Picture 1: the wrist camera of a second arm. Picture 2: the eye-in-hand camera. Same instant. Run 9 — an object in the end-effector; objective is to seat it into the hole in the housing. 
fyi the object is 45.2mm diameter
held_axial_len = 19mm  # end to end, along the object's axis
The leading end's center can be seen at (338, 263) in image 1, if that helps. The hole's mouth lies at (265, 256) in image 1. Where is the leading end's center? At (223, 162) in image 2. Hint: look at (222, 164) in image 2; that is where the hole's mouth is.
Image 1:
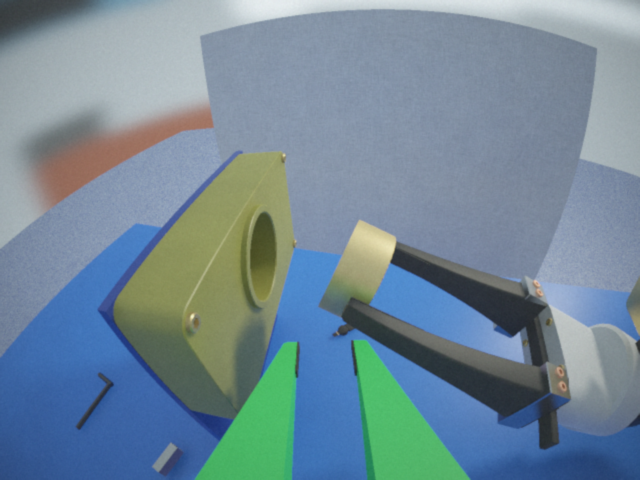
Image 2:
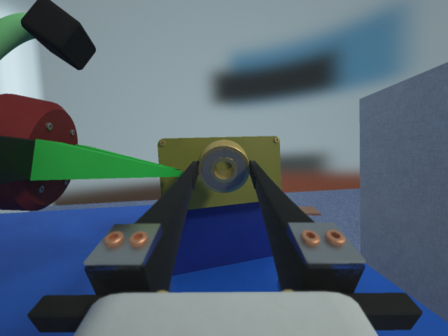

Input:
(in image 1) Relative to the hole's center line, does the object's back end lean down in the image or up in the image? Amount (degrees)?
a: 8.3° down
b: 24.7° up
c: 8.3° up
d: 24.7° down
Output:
d

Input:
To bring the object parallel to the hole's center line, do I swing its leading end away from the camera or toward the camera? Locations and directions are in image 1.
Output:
away

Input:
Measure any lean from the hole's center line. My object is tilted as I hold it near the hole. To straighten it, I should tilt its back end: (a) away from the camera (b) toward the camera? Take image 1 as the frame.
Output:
b

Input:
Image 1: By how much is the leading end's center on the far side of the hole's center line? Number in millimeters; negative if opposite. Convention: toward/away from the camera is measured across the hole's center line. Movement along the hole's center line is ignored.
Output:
-7.8

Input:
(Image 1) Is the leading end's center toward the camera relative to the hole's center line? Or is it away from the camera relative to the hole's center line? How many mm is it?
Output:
toward, 7.8 mm

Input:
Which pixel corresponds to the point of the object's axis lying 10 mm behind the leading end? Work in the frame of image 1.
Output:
(357, 272)

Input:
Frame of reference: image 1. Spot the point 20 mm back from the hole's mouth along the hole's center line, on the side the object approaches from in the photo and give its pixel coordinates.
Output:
(303, 257)

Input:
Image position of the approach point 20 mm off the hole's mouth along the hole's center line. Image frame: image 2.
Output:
(227, 164)

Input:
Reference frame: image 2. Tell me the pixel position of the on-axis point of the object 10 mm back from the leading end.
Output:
(224, 166)

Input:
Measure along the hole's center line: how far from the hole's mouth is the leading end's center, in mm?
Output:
38.1 mm

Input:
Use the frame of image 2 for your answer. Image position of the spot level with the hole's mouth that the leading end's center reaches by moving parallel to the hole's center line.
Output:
(216, 162)

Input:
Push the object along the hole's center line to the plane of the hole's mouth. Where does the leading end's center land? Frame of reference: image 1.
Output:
(260, 261)
